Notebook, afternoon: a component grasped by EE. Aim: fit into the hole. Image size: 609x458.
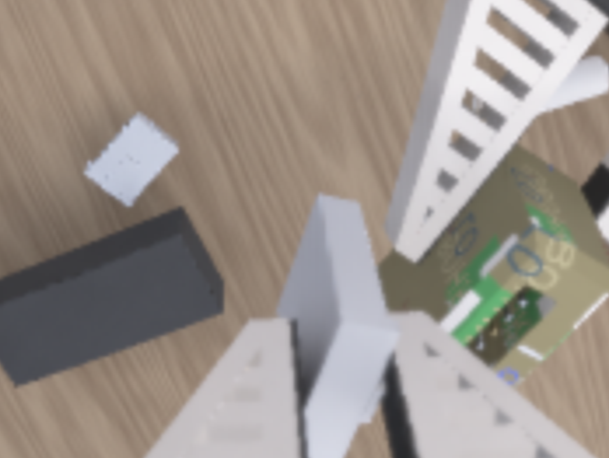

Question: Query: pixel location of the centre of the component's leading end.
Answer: [317, 257]
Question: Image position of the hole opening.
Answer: [496, 339]
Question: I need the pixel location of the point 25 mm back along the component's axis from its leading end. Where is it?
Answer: [337, 388]
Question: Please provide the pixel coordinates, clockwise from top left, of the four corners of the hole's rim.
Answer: [524, 283], [558, 302], [470, 390], [436, 373]
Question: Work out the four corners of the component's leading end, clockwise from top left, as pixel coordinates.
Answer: [317, 192], [360, 201], [316, 317], [275, 309]
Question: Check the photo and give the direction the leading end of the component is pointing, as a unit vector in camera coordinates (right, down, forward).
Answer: [-0.03, -0.32, 0.95]
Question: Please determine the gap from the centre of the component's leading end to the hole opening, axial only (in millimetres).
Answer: 1.4 mm
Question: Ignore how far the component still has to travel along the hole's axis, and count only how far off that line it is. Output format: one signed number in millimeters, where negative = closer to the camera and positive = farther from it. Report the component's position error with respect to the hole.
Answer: -20.2
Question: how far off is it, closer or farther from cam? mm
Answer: closer, 20.2 mm
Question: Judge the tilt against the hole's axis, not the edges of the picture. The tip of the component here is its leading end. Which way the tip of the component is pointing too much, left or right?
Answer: It points too much to the left.
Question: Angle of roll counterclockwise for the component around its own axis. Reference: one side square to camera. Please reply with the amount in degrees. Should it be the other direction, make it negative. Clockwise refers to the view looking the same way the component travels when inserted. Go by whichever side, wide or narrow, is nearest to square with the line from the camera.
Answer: -25
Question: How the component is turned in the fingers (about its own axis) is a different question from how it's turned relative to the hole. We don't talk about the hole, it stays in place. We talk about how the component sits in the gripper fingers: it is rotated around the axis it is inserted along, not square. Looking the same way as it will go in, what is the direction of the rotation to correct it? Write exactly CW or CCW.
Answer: CCW
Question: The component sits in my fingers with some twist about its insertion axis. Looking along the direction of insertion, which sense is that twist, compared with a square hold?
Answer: Clockwise
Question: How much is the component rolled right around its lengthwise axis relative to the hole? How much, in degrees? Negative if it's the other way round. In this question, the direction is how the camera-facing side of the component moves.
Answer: -17
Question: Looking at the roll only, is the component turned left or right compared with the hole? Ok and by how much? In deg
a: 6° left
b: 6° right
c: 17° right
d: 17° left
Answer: d
